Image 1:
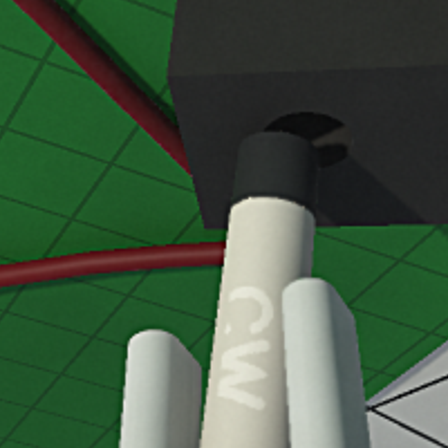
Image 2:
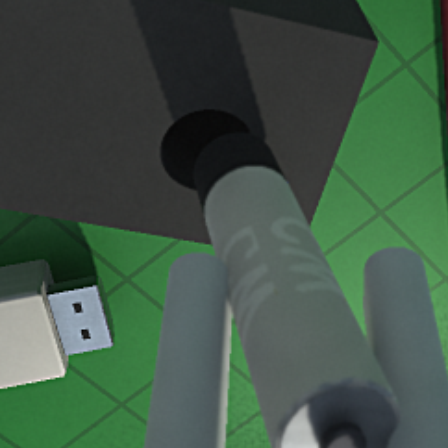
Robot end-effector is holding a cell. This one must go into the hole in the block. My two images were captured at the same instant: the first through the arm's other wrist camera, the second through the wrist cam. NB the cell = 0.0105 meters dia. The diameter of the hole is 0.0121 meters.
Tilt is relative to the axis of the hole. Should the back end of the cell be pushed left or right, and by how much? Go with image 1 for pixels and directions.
Right, 4°
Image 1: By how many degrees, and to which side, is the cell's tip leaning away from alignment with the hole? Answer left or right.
4 degrees, right
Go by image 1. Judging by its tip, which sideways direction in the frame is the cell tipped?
Right
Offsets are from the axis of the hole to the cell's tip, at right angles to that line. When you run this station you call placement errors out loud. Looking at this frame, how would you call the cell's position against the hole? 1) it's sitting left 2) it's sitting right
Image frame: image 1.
1
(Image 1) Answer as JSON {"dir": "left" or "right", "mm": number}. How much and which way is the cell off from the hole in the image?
{"dir": "left", "mm": 3.6}
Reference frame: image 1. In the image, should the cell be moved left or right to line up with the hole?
Right
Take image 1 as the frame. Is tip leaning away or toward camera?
toward
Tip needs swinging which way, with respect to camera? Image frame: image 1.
Away from the camera.
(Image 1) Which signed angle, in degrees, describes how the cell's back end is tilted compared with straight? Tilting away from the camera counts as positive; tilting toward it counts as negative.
+7°
